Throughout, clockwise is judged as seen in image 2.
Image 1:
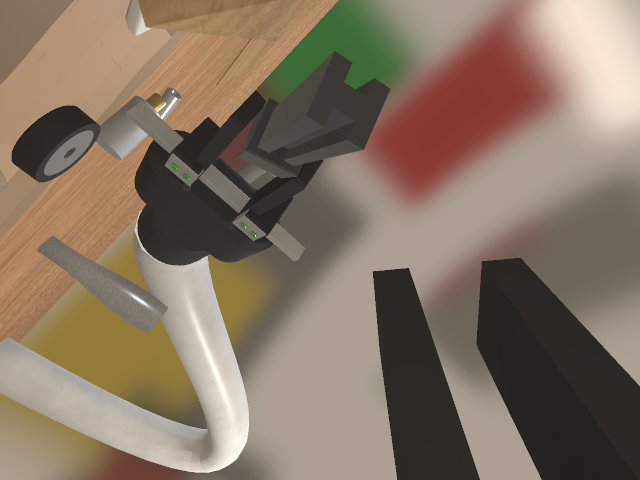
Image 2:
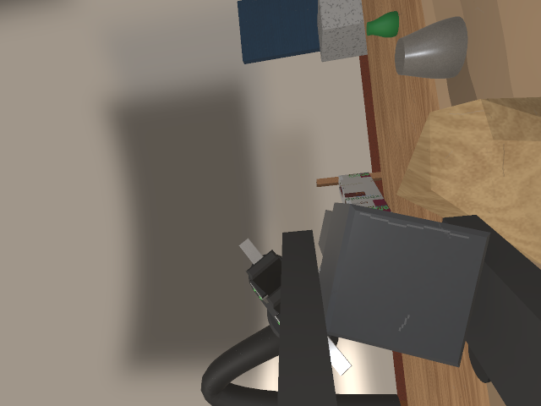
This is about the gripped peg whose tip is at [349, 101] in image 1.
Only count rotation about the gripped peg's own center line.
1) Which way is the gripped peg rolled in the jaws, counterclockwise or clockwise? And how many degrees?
18° clockwise
